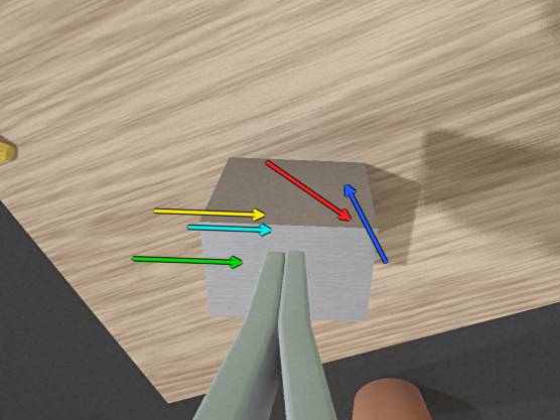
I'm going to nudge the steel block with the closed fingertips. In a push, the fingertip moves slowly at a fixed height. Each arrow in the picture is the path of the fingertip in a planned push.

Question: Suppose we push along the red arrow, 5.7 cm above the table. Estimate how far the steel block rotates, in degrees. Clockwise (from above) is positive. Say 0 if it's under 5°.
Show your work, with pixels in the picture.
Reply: The push goes from [267, 162] to [348, 218].
In the picture, it goes mostly right.
The center of mass is at [293, 233]. Projected to the push's height, it's at [291, 252].
The push's line passes above the center of mass.
Pushing right, above the center of mass, turns it clockwise.
Answer: 19
